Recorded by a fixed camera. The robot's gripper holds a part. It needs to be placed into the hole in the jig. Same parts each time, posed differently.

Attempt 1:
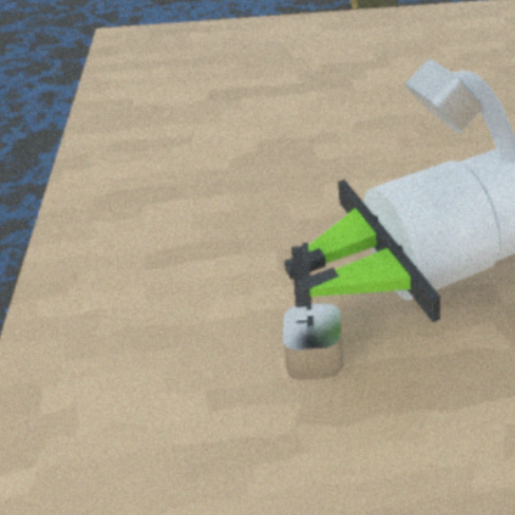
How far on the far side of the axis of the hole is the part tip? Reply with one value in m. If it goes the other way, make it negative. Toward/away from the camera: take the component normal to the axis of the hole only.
0.0015
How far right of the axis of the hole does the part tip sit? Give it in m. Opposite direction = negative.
0.0001
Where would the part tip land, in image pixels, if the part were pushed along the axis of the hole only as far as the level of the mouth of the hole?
(304, 319)
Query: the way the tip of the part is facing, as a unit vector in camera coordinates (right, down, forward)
[0.00, 0.91, 0.42]
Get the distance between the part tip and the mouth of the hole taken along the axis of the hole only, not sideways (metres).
0.0106

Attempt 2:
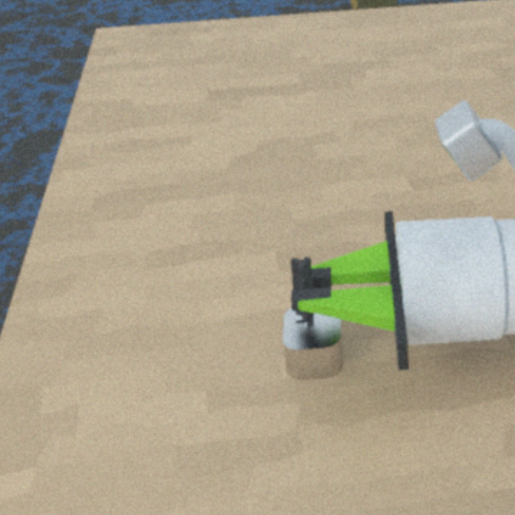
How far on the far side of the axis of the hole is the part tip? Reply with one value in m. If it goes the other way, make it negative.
-0.0017
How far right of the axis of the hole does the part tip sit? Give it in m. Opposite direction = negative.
-0.0002
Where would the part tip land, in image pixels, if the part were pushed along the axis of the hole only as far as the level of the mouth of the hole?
(304, 322)
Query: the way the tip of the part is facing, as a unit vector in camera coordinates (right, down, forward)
[0.00, 0.86, 0.50]
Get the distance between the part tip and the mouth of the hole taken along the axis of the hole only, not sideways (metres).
0.0055

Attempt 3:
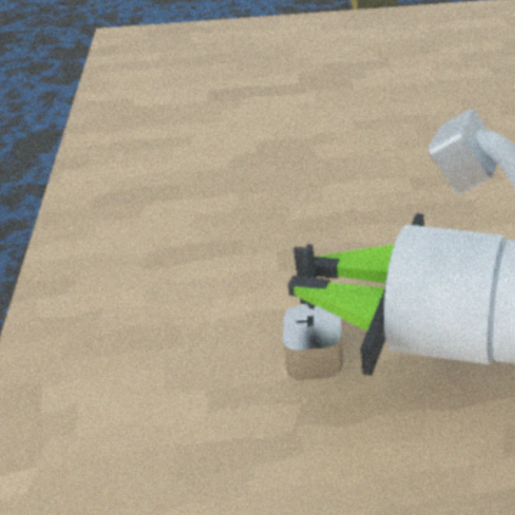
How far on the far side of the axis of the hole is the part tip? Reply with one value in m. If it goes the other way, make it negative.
0.0028
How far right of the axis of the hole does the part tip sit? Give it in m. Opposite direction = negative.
0.0035
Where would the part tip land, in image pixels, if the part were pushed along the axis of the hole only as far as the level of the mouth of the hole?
(310, 317)
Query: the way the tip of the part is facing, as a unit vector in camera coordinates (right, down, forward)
[0.03, 0.86, 0.50]
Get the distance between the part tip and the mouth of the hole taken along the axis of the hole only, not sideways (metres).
0.0110

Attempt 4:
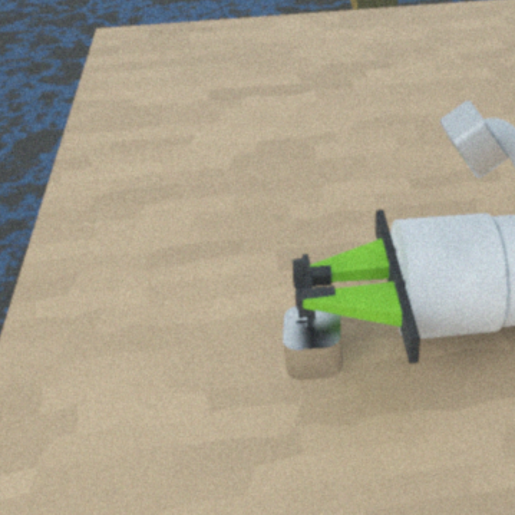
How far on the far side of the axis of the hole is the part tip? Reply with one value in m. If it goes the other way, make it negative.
0.0003
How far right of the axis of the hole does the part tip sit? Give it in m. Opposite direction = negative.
0.0016
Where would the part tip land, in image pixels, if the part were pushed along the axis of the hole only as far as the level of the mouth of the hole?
(307, 320)
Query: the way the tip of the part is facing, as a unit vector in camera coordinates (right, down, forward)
[0.03, 0.89, 0.46]
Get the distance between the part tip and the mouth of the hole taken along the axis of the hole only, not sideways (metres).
0.0030
